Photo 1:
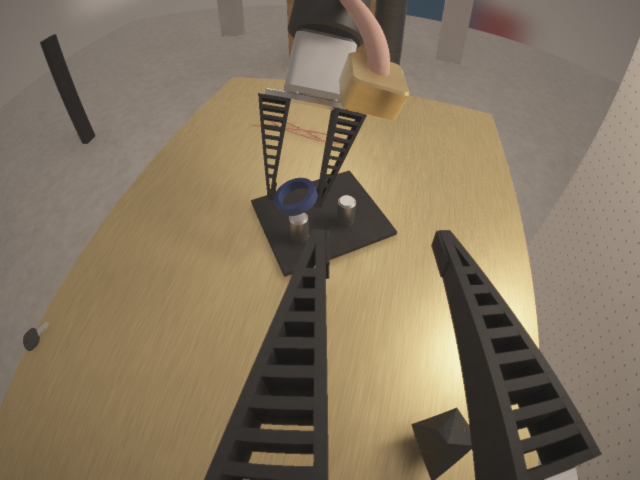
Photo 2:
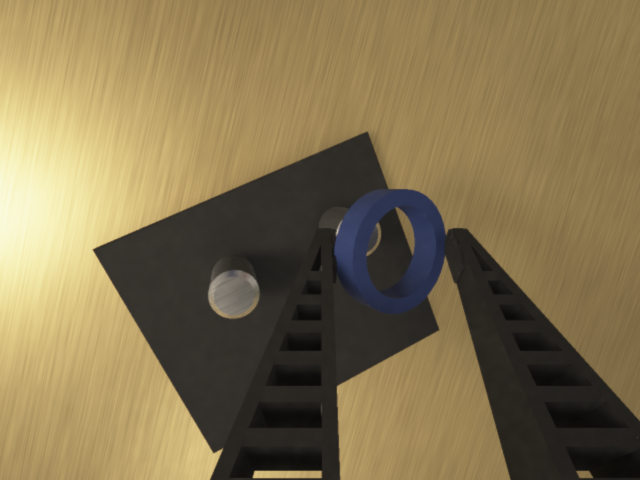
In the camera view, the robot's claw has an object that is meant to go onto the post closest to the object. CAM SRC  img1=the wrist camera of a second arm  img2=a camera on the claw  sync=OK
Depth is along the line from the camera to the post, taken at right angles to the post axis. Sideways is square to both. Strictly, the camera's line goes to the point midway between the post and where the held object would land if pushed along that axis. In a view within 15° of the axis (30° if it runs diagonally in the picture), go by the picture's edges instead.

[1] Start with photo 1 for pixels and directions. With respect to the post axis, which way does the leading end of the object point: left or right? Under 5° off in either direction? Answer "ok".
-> right
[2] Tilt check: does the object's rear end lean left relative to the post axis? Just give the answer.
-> yes
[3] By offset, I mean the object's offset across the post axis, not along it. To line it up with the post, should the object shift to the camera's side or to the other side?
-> the camera's side
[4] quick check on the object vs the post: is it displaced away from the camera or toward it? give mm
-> away from the camera, 1.2 mm
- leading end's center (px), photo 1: (297, 199)
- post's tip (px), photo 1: (298, 216)
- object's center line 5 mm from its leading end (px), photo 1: (295, 196)
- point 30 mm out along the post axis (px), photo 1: (296, 193)
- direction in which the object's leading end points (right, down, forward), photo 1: [0.30, 0.58, 0.76]
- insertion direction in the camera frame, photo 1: [0.00, 0.62, 0.79]
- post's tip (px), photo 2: (360, 235)
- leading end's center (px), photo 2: (382, 248)
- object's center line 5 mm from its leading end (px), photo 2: (393, 250)
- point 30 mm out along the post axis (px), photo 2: (394, 249)
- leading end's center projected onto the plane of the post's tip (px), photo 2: (360, 238)
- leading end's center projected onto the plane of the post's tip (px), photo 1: (298, 215)
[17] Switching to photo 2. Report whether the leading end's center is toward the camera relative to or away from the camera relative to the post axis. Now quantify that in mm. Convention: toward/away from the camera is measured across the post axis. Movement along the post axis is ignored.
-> away, 0.5 mm
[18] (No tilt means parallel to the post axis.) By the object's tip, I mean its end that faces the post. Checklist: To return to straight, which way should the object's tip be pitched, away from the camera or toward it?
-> The tip should be pitched 16.0° away from the camera.
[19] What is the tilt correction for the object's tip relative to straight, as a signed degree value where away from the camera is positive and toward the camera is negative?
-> +16.0°
